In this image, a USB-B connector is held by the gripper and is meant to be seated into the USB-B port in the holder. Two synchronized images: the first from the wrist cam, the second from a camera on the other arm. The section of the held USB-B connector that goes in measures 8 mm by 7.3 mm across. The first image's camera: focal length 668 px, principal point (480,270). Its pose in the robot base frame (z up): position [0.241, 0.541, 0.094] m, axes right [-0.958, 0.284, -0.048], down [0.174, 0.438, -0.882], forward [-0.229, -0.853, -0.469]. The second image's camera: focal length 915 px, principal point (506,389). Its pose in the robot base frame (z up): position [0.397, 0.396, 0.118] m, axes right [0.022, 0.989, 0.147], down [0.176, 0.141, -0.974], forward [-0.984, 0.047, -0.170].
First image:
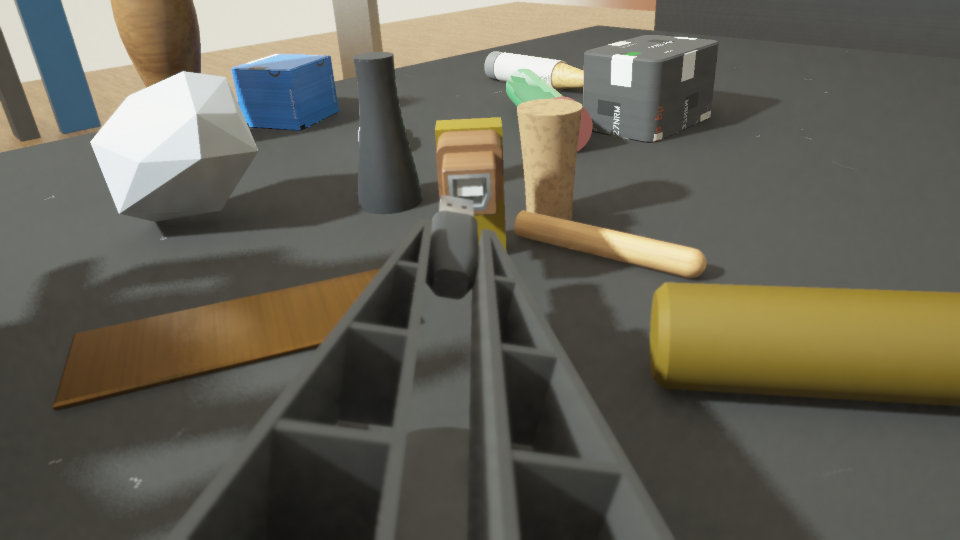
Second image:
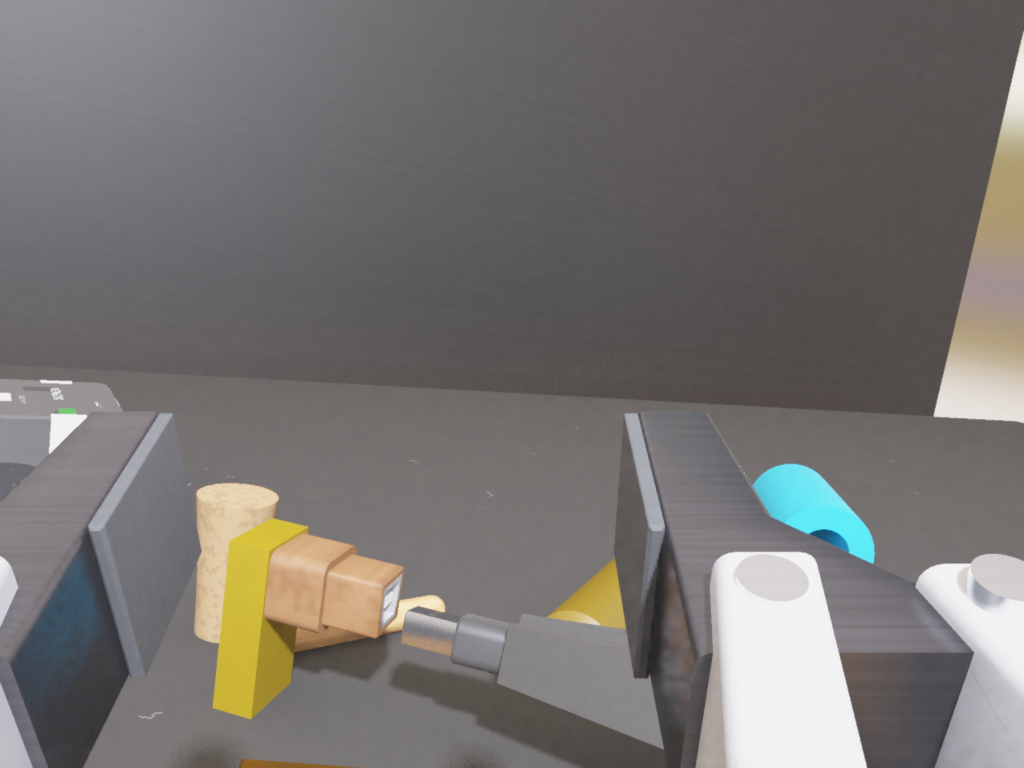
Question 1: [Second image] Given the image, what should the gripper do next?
Twist the USB-B connector 13° counterclockwise, as seen from its rear end. Move the USB-B connector 4 mm toward the top of the picture and 3 mm to the far side. Then slide it straight in.

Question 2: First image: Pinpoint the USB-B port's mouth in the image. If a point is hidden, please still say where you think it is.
(470,192)

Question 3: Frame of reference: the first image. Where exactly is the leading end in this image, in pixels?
(454,210)

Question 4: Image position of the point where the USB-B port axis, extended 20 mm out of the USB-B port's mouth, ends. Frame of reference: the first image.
(469,225)

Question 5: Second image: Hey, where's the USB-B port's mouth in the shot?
(390,602)

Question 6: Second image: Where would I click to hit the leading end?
(408,624)

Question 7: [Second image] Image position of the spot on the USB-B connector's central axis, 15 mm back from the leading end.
(472,640)

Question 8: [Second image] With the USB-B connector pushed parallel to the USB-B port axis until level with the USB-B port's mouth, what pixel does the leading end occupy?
(382,617)

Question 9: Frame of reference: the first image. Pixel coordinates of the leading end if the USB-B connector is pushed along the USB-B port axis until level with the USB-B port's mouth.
(455,201)
